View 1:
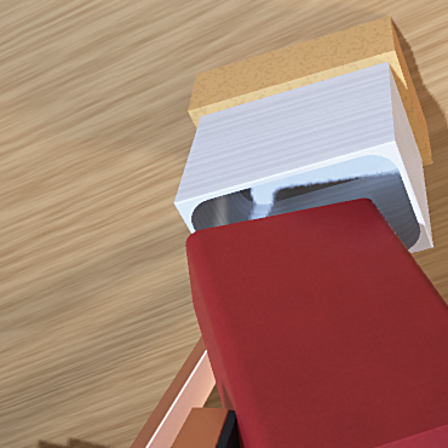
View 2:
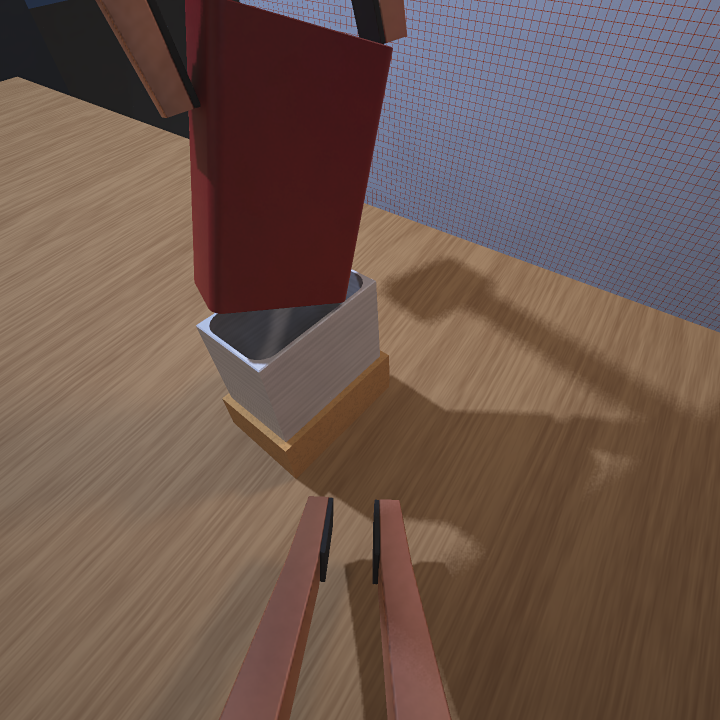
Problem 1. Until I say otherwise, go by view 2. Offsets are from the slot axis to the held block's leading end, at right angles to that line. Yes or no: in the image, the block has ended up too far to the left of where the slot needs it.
Yes

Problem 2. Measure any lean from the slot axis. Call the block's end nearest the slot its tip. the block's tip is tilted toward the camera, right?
yes

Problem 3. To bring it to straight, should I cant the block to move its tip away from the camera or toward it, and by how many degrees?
Tip away from the camera, 9°

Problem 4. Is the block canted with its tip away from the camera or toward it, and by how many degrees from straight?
Tip toward the camera, 9°

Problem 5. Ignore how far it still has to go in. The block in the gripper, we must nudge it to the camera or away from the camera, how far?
Away from the camera, 3.0 mm.

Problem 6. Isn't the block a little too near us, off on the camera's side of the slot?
Yes

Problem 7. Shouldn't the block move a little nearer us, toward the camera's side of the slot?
No

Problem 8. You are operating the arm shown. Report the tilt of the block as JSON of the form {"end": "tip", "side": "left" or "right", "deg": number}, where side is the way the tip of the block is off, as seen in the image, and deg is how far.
{"end": "tip", "side": "left", "deg": 18}

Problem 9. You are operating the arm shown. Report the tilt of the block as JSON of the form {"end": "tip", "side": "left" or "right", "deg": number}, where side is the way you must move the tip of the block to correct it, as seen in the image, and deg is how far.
{"end": "tip", "side": "right", "deg": 18}

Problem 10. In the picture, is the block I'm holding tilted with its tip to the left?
Yes

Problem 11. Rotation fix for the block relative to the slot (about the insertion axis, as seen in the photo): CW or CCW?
CCW

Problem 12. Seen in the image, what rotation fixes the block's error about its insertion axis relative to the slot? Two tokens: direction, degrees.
anticlockwise 19

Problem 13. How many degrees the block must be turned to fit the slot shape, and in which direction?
19° counterclockwise
